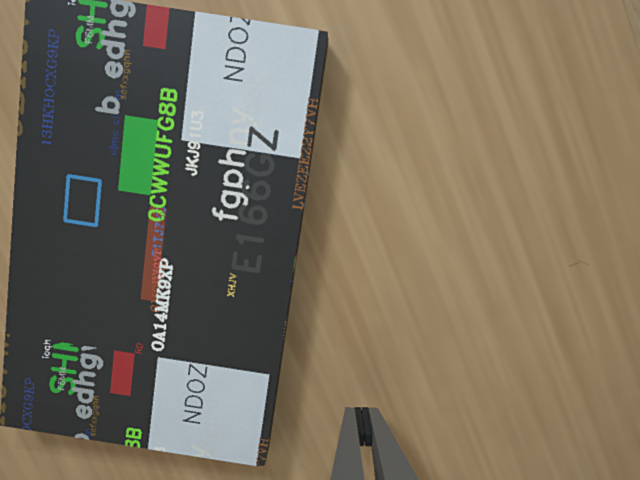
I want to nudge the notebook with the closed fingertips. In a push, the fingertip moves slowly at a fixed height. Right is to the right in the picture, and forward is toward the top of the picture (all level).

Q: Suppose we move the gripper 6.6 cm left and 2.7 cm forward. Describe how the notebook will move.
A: It slides, and turns clockwise by about 25° (seen from above).

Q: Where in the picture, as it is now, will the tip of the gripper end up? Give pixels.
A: [149, 328]

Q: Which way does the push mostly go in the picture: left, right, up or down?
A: left

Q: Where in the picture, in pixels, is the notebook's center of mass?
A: [160, 239]

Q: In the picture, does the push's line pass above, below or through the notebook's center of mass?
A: Below it

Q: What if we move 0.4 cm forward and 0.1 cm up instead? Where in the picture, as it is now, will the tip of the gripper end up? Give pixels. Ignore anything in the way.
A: [361, 402]

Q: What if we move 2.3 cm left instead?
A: [289, 411]
